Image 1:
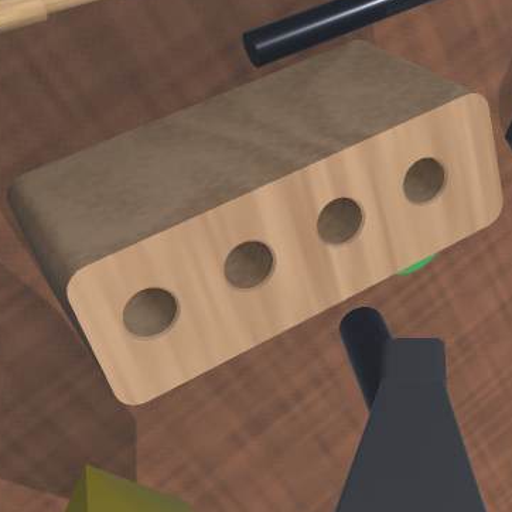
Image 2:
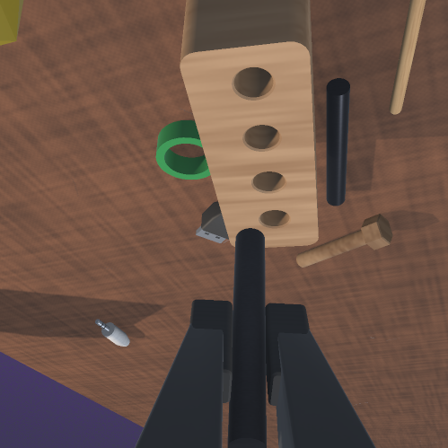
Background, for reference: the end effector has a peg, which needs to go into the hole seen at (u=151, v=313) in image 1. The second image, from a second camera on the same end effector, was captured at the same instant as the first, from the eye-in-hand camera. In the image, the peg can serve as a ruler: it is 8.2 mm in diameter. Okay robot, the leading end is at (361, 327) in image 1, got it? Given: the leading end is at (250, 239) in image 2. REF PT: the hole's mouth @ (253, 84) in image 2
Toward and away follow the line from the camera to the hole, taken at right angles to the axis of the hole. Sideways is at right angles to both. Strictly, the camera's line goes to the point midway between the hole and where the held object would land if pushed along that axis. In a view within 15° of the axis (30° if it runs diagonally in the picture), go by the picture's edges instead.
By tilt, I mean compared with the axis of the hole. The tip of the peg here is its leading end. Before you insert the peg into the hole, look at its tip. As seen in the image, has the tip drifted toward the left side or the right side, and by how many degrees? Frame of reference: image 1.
The right side, 14.6 degrees
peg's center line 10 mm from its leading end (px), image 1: (374, 357)
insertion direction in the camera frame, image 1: [-0.54, -0.41, 0.74]
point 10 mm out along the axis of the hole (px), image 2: (252, 114)
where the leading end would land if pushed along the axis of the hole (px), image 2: (252, 158)
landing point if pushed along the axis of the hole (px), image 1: (292, 263)
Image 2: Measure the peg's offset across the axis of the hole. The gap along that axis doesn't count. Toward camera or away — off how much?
29 mm away from the camera.
